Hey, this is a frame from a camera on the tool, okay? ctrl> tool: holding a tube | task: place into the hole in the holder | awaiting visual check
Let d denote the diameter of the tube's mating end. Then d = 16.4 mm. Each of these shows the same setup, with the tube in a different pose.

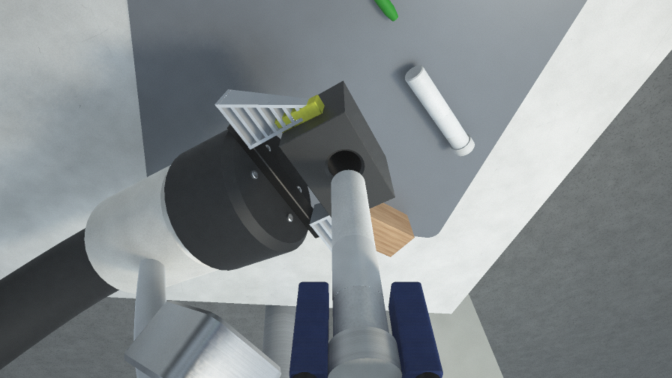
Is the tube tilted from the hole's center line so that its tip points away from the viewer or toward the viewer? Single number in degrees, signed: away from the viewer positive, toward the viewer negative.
+1
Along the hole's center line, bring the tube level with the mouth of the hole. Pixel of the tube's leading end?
(347,174)
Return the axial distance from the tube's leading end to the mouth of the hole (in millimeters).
8.8 mm

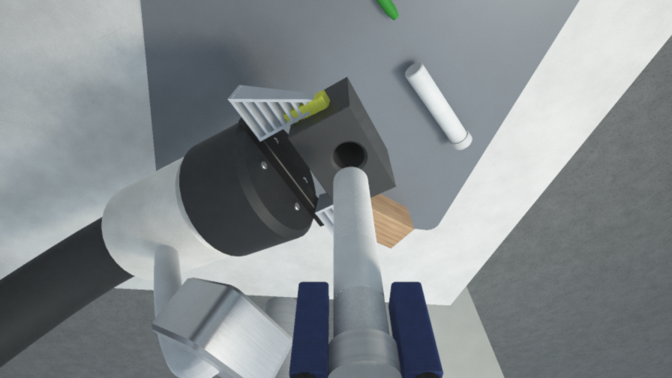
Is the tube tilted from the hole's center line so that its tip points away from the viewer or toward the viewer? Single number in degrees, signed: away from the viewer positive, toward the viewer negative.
0
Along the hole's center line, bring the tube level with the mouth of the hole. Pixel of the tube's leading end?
(349,157)
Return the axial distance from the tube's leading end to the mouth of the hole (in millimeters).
22.3 mm

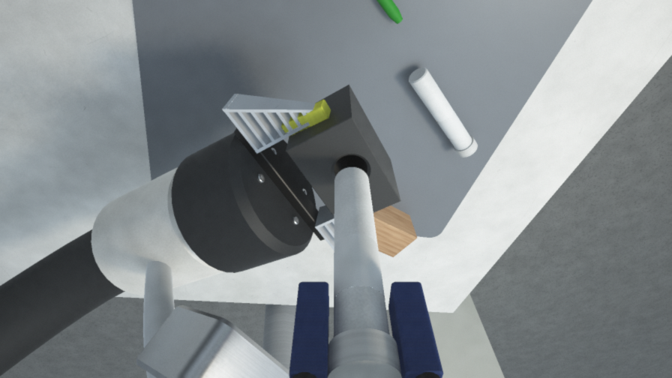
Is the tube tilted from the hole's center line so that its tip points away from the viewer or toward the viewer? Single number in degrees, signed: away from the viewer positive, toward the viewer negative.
0
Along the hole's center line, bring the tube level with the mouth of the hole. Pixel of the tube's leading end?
(350,171)
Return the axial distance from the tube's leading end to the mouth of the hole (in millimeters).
8.7 mm

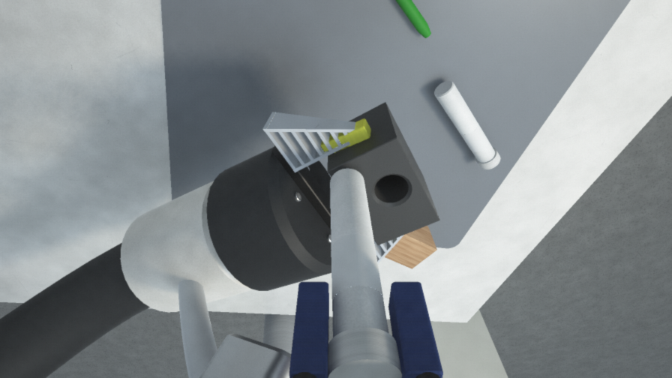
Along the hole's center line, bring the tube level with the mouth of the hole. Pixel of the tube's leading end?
(346,180)
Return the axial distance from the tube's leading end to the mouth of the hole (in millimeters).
1.3 mm

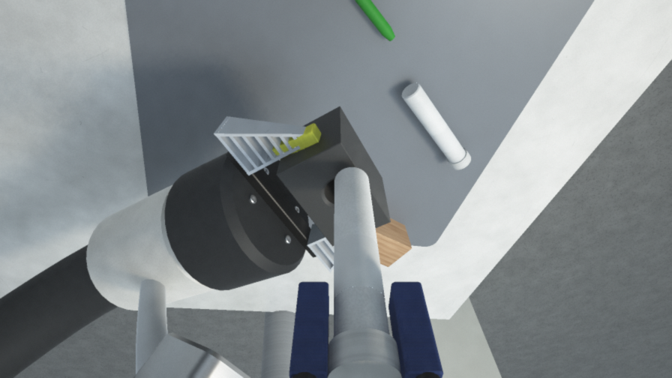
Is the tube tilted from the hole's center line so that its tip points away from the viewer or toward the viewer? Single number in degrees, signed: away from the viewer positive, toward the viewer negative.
0
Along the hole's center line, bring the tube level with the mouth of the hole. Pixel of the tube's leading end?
(351,175)
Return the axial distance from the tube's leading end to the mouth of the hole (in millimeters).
4.4 mm

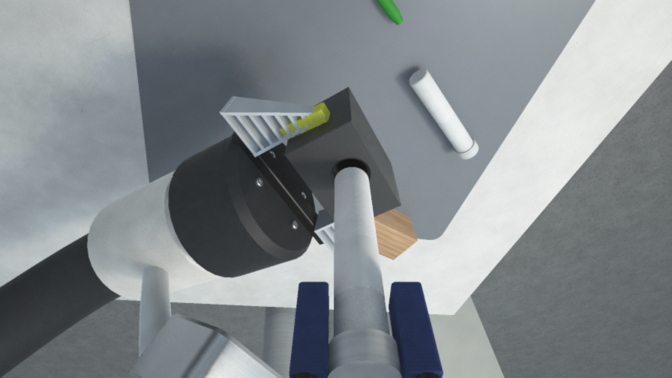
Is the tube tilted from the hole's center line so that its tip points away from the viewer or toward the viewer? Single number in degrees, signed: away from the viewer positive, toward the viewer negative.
0
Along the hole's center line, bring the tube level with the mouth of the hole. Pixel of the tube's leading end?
(351,175)
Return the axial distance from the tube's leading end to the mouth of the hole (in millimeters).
4.9 mm

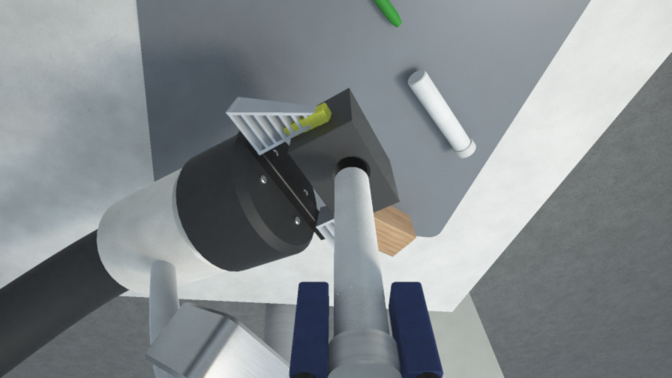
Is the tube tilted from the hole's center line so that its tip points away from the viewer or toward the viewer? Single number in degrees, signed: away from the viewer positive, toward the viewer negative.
0
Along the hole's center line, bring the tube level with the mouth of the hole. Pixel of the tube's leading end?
(350,167)
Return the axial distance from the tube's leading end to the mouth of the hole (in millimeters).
12.4 mm

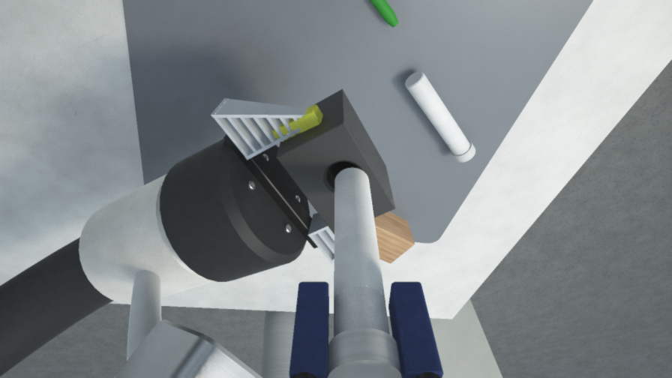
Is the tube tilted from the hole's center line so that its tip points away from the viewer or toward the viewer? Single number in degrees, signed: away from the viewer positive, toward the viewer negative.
0
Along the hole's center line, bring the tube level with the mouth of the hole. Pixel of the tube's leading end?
(351,178)
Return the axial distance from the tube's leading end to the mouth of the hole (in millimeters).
2.2 mm
